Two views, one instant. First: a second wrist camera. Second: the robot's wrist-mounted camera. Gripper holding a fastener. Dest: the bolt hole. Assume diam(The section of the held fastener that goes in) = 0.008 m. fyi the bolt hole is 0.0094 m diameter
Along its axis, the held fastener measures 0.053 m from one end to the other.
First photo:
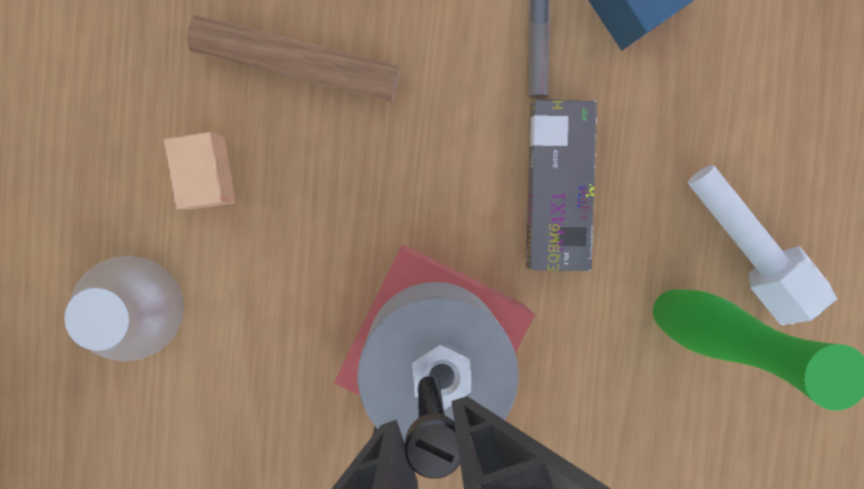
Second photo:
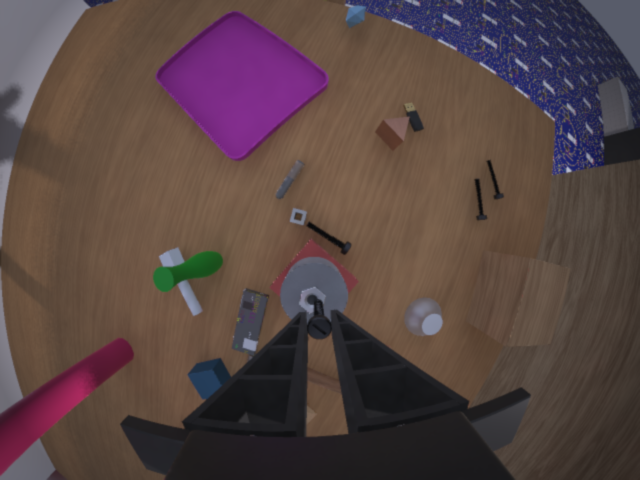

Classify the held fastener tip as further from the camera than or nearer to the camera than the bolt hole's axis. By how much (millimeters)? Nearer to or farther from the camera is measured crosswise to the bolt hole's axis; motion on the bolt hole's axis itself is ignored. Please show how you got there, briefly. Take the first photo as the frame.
The first photo: tip at [428, 386], bolt hole at [442, 378]
The second photo: tip at [318, 303], bolt hole at [312, 300]
Let g be the gap along the axis, d the offset away from the first photo's camera, and s the offset to the right in the first photo
s ≈ -4.8 mm
In the first photo it looks 2.1 mm out along the axis: 0.28 g + 0.96 d + 0.04 s = 2.1
In the second photo it looks 2.4 mm out along the axis: 0.29 g - 0.95 d - 0.12 s = 2.4
Solving: g = 7.2 mm, d = 0.3 mm
Final answer: Further, 0.3 mm
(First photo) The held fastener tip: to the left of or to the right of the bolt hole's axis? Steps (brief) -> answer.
Tip at [428, 386], bolt hole at [442, 378]
Gap along the axis ≈ 7.1 mm
Pushed straight in, it lands at [428, 380]
Its miss has a component of 13.7 px to the left
Scale that way ≈ 2.84 px/mm
Offset = 13.7 / 2.84 = 4.8 mm
Final answer: Left
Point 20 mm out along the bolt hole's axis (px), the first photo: [444, 396]
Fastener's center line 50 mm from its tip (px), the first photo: [434, 445]
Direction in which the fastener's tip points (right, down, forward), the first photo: [-0.04, -0.06, 1.00]
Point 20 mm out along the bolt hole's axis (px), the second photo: [312, 308]
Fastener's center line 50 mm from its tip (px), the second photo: [319, 327]
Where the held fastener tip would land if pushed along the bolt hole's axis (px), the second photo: [318, 301]
